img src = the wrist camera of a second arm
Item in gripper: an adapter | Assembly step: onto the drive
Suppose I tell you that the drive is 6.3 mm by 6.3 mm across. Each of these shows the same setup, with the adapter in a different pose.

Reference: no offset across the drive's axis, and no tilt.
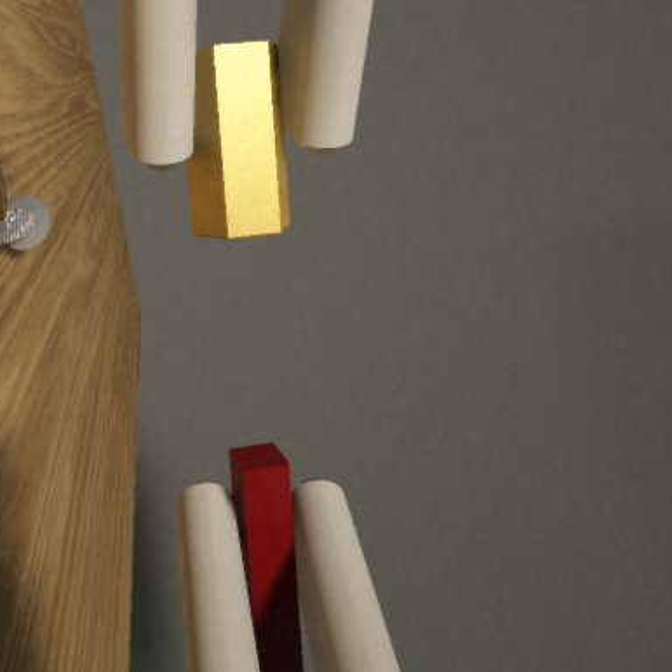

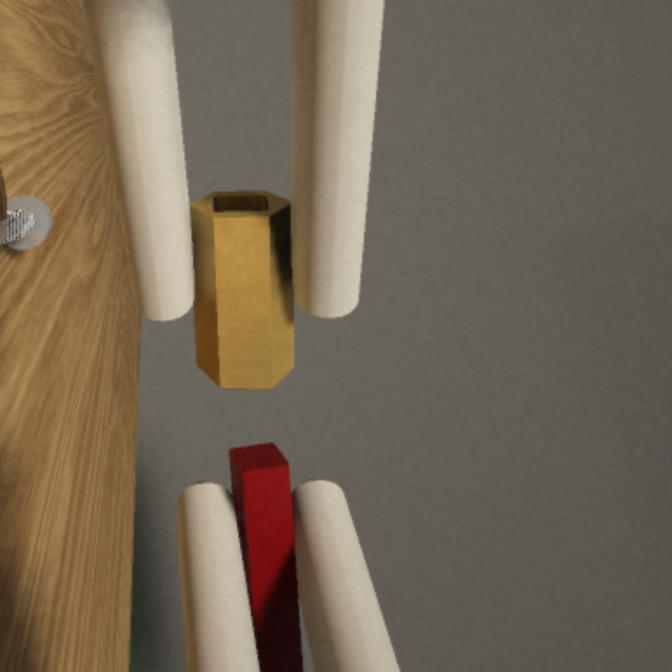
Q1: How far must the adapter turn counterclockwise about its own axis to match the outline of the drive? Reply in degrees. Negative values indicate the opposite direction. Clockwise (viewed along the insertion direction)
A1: 16

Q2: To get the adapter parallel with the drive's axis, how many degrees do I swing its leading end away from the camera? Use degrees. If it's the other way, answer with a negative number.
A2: -9

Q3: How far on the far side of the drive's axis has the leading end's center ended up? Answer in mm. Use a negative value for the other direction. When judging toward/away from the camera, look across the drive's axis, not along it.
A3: 2.5

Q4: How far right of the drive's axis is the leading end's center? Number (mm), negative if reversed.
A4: -0.8
